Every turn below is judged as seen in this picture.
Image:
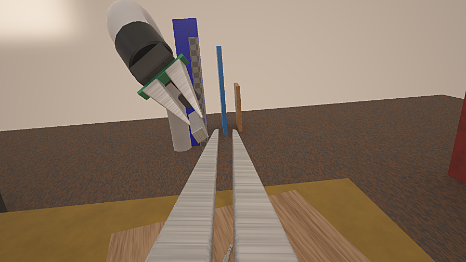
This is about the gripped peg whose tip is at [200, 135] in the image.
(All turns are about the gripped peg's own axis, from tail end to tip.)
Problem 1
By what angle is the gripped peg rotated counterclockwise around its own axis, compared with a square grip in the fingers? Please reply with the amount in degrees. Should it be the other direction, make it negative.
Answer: -9
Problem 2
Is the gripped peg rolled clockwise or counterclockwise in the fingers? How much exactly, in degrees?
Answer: 9° clockwise
